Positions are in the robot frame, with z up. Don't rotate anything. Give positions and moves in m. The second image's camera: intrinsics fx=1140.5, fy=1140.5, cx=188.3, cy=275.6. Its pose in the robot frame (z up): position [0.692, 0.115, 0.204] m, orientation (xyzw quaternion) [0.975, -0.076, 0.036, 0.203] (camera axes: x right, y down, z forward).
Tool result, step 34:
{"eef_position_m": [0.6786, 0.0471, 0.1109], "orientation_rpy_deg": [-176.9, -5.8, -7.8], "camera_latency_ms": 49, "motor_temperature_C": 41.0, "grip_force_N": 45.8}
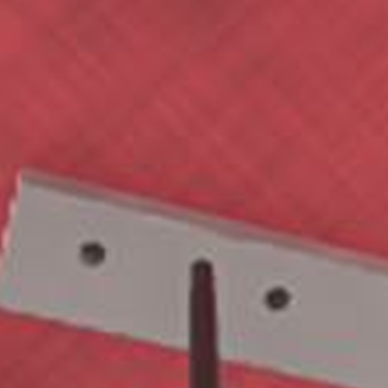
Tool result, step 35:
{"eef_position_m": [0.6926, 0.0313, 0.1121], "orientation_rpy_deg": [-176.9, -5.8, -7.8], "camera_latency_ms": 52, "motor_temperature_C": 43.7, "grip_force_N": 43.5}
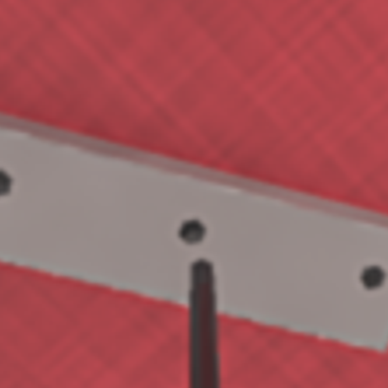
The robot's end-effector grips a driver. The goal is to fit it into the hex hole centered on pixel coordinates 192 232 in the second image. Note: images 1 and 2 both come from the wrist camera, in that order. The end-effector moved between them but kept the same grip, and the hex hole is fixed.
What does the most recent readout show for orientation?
[-176.9, -5.8, -7.8]

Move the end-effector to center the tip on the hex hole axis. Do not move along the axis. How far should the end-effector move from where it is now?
[-0.0003, 0.0040, 0.0000]
